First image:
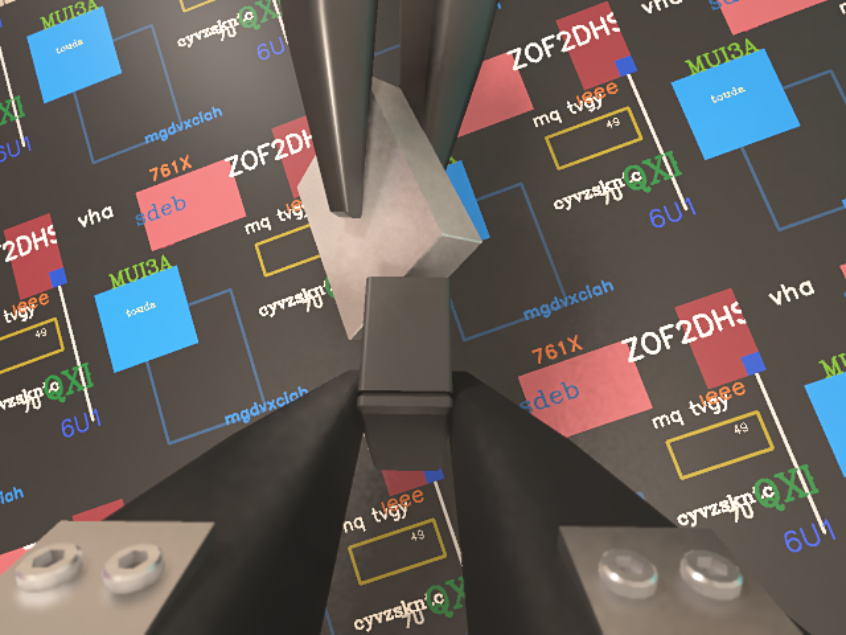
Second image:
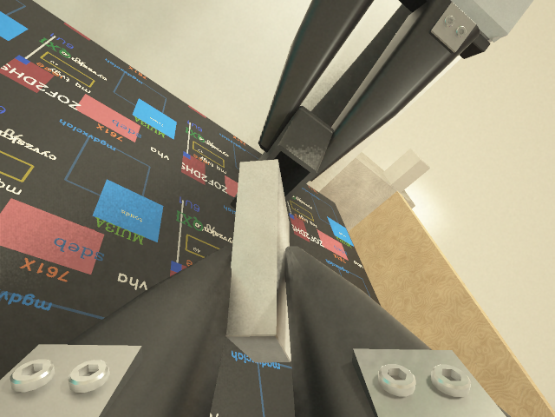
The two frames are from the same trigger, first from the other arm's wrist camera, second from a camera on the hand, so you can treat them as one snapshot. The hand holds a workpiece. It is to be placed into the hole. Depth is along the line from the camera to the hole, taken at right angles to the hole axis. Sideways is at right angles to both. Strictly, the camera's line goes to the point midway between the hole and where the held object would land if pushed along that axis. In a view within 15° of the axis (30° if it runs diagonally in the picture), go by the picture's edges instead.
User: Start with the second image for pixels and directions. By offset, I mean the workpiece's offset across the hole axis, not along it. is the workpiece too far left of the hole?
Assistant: no

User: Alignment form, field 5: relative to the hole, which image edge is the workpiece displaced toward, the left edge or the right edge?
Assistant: Right edge

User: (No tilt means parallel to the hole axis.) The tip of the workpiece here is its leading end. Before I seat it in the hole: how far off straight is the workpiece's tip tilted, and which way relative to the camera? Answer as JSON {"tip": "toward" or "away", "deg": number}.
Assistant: {"tip": "toward", "deg": 3}

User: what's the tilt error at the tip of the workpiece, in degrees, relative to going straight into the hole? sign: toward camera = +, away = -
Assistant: +3°

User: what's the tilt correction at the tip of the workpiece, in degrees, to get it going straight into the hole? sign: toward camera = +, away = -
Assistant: -3°

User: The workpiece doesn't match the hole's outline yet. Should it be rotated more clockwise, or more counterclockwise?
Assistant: It should be rotated more clockwise.

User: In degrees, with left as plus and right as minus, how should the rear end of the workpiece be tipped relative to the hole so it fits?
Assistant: +21°

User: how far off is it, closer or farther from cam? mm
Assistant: closer, 6.6 mm

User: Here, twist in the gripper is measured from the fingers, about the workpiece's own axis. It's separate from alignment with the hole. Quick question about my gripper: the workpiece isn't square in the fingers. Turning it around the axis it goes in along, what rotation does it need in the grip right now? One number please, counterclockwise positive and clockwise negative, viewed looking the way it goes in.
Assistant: -8°

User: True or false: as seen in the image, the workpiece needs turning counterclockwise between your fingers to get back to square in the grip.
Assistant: False
